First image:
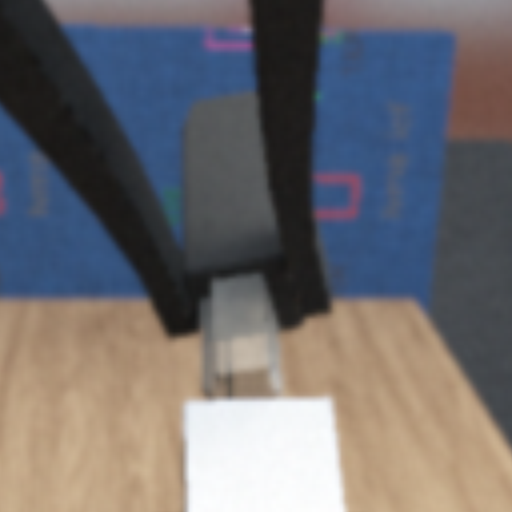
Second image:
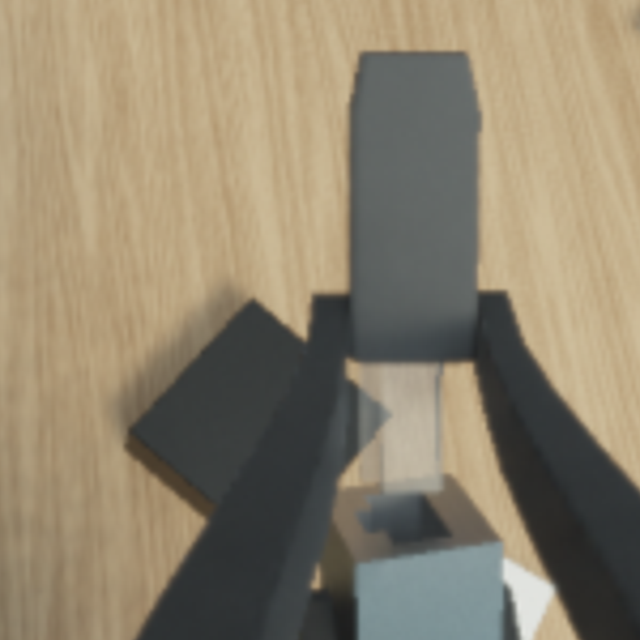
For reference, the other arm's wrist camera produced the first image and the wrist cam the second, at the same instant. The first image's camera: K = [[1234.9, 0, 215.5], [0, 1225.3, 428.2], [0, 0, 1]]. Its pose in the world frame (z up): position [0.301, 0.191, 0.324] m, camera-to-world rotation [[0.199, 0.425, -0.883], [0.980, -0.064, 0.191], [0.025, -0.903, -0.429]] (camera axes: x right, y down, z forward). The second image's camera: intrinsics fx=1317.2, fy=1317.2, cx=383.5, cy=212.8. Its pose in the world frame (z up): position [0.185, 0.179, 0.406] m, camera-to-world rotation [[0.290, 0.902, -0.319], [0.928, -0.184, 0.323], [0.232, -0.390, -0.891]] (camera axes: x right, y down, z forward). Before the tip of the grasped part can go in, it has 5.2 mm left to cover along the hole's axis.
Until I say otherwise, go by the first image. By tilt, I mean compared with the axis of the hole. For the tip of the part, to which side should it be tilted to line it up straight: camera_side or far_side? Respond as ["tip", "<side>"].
["tip", "far_side"]
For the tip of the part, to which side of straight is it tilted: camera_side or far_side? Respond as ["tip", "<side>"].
["tip", "camera_side"]
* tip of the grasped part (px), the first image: [249, 396]
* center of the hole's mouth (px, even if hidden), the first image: [251, 434]
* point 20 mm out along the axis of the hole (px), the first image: [241, 297]
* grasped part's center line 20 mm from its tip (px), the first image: [244, 274]
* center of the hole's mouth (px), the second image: [407, 515]
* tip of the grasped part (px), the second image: [409, 474]
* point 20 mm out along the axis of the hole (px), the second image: [408, 352]
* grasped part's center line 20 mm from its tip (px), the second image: [410, 302]
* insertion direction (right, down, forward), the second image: [0.00, 0.96, 0.27]
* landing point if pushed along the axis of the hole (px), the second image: [409, 515]
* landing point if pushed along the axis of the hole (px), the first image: [252, 434]
